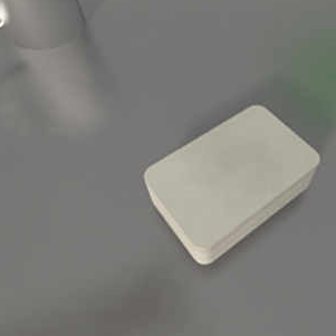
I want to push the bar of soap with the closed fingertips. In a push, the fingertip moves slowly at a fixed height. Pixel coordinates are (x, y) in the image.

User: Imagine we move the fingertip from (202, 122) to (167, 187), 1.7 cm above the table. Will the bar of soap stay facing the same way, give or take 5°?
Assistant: No.
